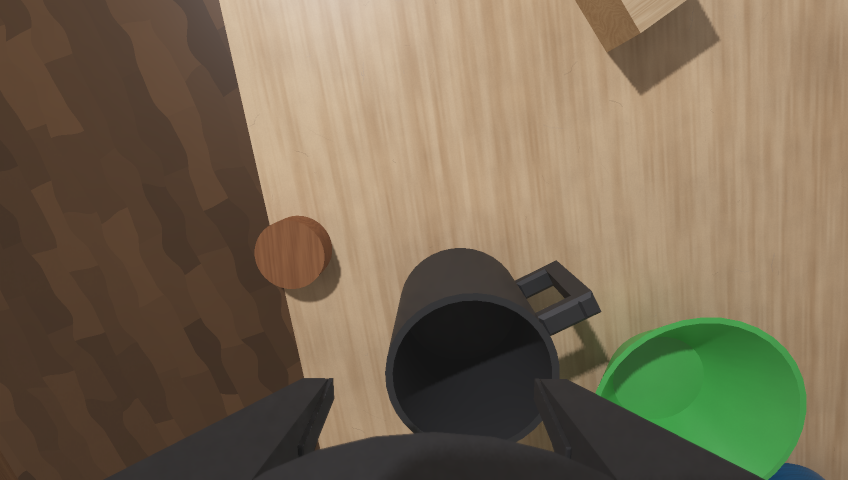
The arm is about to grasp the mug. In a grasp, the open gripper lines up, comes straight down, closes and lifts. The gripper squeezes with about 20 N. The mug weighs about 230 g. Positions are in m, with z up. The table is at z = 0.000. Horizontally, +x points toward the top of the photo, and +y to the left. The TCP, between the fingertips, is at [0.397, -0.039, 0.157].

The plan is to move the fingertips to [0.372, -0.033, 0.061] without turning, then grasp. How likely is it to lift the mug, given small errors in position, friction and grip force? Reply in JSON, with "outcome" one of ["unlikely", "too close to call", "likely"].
{"outcome": "likely"}
